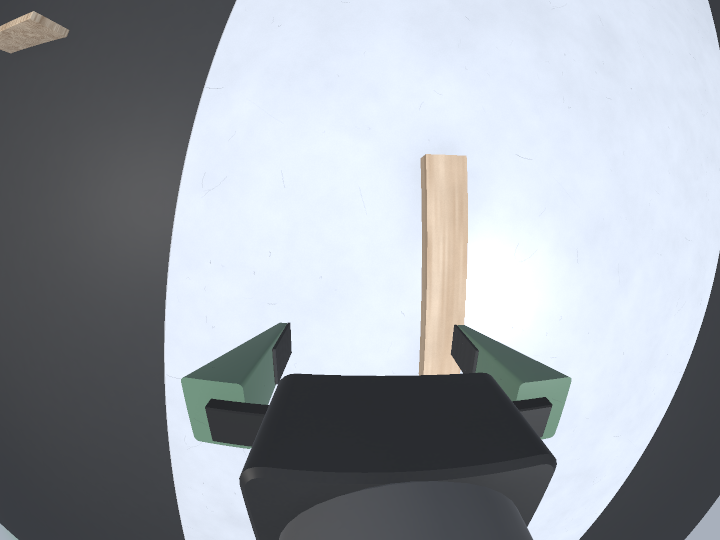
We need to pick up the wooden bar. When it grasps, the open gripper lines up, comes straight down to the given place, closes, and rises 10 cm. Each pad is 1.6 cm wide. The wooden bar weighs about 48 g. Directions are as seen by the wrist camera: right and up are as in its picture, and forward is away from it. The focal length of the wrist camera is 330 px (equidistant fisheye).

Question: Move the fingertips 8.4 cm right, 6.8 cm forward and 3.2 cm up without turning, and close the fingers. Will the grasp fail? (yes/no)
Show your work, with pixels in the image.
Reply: Open fingertips: (431, 271) and (531, 273)
Their height above the table: 0.5 cm
Way in: a finger hits the wooden bar at (432, 286).
Answer: yes

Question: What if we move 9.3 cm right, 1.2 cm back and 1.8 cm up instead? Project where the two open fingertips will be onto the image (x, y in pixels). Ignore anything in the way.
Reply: (485, 302) and (608, 299)

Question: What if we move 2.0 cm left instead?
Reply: (252, 336) and (413, 340)

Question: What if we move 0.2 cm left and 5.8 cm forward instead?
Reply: (305, 320) and (425, 322)

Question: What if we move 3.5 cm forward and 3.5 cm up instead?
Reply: (302, 268) and (437, 271)
